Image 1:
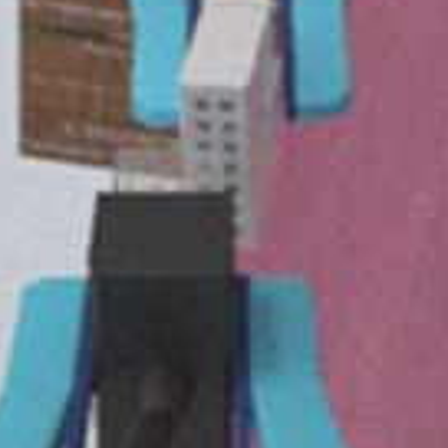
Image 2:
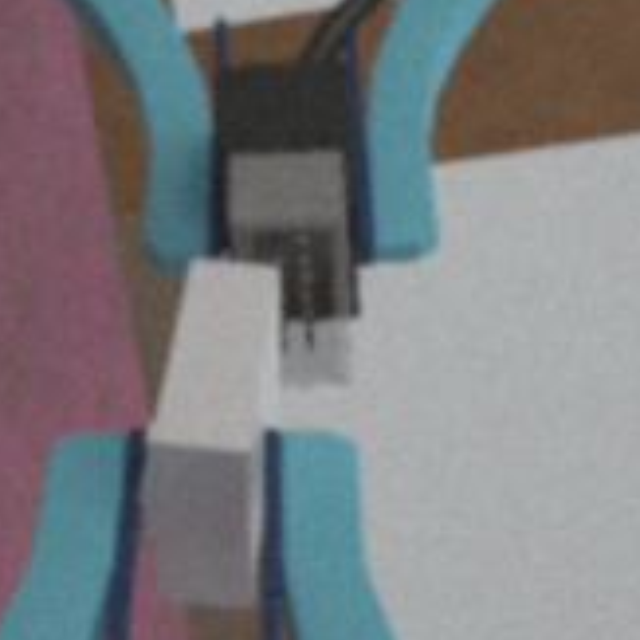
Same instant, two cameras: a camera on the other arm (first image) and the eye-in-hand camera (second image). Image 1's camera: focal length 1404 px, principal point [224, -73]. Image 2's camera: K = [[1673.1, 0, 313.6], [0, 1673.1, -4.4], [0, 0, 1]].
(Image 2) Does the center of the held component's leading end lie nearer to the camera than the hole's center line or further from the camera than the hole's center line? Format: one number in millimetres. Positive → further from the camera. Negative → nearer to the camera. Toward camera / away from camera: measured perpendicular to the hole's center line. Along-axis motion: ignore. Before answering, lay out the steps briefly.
Image 2: leading end at [237, 339], hole at [293, 308]
Image 1: leading end at [218, 168], hole at [170, 242]
Let g be the gap along the axis, d the offset away from image 2's camera, and s the offset to the right in image 2
s ≈ -5.9 mm
In image 2 it looks 2.9 mm out along the axis: 0.76 g + 0.64 d + 0.01 s = 2.9
In image 1 it looks 9.2 mm out along the axis: 0.6 g - 0.79 d - 0.09 s = 9.2
Solving: g = 8.0 mm, d = -4.9 mm
So: -4.9

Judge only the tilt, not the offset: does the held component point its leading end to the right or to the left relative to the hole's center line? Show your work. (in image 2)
Leading end at [237, 339]
20 mm back along its center line: [205, 511]
If it were straight, that would be at [236, 511]
The difference has a component of 32.0 px to the left
At about 10.85 px/mm, that's 32.0 / 10.85 = 2.9 mm
Its tail end leans asin(2.9 / 20) = 8° that way, so its leading end points to the right
So: Right
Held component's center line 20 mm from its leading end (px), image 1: [240, 85]
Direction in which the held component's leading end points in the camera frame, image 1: [-0.15, 0.41, -0.90]
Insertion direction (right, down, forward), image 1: [0.00, 0.41, -0.91]
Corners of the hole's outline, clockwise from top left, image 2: [244, 233], [331, 228], [338, 378], [259, 382]
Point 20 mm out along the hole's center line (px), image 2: [298, 467]
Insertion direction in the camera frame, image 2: [-0.03, -0.63, 0.77]
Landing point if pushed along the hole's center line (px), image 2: [237, 279]
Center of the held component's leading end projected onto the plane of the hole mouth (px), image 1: [218, 207]
